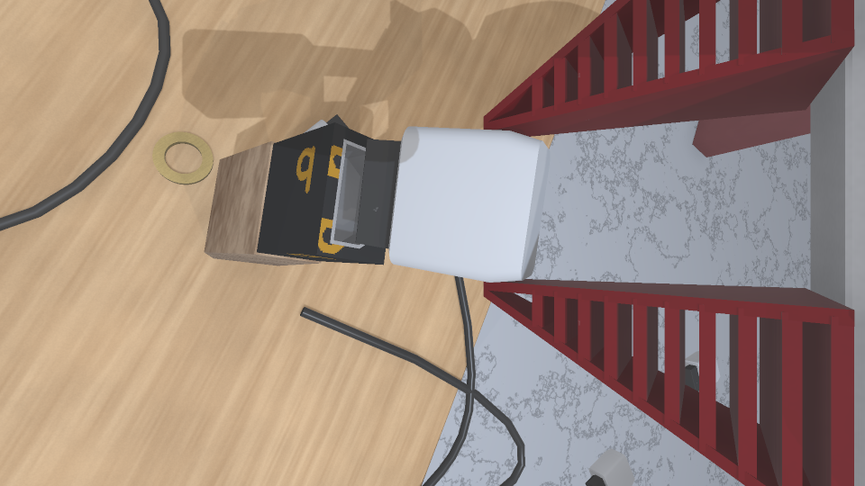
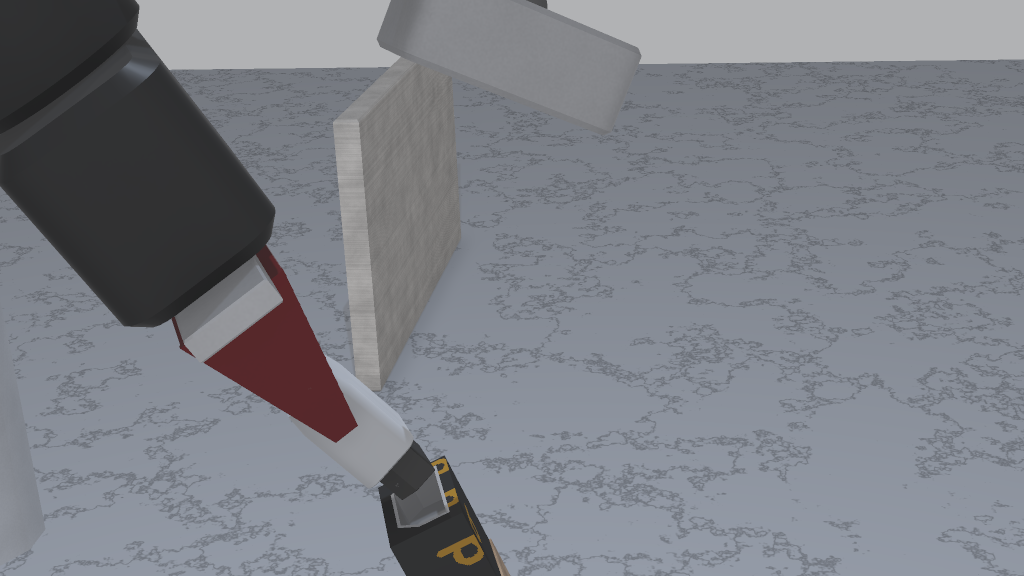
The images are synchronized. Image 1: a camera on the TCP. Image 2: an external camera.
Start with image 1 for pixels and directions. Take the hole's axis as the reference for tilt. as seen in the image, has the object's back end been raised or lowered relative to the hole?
it's been lowered.
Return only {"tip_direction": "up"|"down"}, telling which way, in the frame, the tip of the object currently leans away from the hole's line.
{"tip_direction": "up"}
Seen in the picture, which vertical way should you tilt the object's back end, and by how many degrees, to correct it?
Up, 11.8°
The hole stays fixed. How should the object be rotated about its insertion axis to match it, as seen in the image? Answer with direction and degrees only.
clockwise 8.9 degrees
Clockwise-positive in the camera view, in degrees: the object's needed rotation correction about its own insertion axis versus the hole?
8.9°
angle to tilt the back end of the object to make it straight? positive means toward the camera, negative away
+18.2°
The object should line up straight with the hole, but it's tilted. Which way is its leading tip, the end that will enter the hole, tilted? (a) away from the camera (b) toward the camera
b
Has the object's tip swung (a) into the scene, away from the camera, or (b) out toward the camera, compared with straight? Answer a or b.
b
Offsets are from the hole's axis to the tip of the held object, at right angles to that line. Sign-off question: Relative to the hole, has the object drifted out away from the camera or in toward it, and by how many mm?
In toward the camera, 1.7 mm
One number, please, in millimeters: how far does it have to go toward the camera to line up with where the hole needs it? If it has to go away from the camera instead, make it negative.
-1.7 mm
